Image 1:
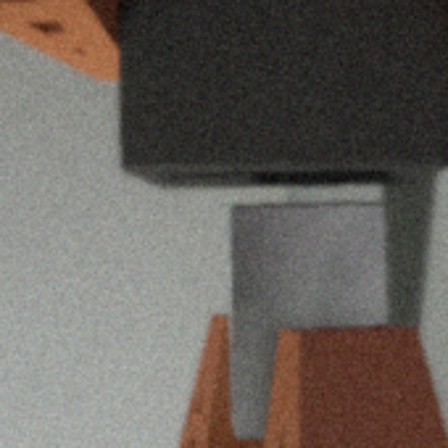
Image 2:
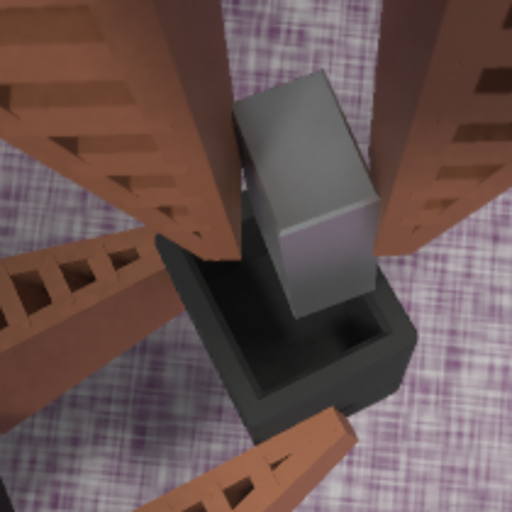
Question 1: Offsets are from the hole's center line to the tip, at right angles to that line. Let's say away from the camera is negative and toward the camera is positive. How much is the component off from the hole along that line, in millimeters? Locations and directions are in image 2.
-3 mm
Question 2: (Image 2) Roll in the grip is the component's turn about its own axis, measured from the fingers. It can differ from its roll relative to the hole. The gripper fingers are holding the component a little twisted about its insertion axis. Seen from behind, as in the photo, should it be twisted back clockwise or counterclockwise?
Clockwise
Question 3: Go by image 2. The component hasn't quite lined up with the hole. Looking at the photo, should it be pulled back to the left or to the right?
It should be pulled back to the left.
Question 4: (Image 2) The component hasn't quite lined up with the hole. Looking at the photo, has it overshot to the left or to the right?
It has overshot to the right.
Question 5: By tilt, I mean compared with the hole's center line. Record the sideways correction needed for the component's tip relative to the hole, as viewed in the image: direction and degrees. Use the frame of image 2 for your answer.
Left, 2°
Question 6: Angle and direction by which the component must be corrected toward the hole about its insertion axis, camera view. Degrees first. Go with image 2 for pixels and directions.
7° counterclockwise
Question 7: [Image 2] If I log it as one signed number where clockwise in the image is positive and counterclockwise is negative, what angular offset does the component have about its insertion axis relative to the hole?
7°
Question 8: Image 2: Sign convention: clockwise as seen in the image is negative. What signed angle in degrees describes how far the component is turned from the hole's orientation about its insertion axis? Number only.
-7
